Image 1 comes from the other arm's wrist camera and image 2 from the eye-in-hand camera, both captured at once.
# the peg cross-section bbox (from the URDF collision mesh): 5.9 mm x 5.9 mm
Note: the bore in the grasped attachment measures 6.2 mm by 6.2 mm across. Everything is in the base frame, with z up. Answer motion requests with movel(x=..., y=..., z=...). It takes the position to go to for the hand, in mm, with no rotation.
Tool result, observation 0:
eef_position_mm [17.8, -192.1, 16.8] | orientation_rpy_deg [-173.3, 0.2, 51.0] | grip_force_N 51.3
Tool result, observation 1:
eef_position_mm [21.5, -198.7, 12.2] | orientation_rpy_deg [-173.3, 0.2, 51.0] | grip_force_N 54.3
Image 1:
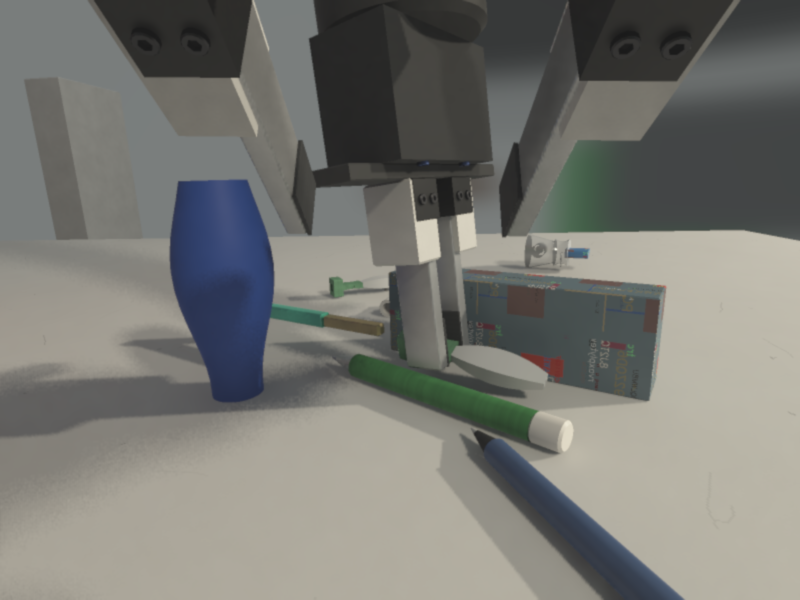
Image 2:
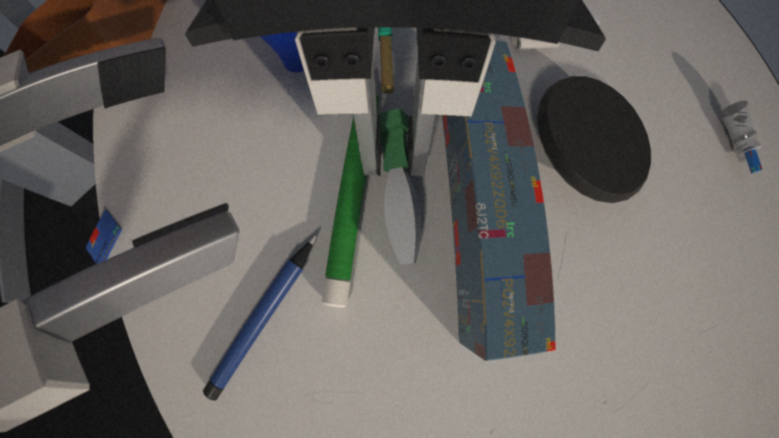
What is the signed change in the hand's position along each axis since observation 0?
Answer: [3.7, -6.6, -4.6]

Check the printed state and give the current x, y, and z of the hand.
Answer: [21.5, -198.7, 12.2]

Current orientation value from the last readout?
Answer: [-173.3, 0.2, 51.0]
